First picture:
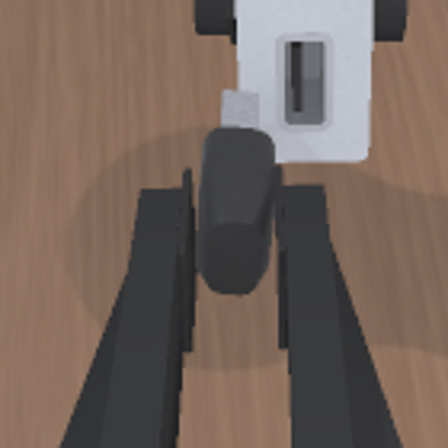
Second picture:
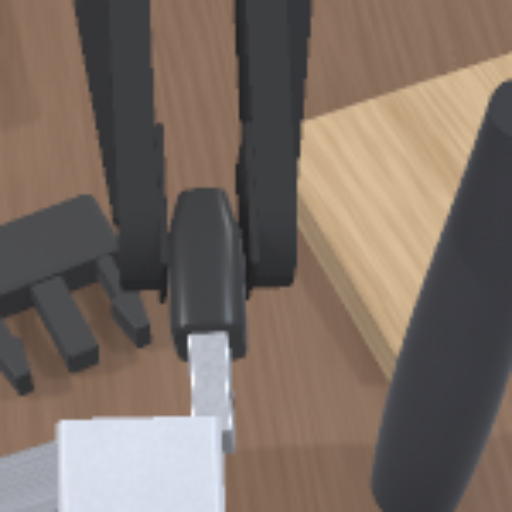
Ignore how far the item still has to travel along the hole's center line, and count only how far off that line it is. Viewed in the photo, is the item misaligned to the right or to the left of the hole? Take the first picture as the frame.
Left
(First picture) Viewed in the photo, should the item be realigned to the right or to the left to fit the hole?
Right
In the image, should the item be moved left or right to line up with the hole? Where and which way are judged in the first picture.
Right
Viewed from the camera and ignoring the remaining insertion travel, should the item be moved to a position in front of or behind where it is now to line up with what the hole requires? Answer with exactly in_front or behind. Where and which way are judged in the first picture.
in_front
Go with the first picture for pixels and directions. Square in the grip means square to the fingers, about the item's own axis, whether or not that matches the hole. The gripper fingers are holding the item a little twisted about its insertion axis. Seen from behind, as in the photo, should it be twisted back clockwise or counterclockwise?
Counterclockwise
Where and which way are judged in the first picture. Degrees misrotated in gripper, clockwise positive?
+6.9°
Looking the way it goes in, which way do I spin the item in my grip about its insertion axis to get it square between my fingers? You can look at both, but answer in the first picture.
Counterclockwise
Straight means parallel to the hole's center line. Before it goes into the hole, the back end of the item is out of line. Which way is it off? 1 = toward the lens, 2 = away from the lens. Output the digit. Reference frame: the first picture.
1
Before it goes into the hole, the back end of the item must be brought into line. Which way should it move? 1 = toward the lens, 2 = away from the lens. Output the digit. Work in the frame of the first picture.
2
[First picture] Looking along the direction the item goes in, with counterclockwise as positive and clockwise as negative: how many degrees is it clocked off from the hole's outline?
-6.5°
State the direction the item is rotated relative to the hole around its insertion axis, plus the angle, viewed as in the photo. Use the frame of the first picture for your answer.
clockwise, 6.5°
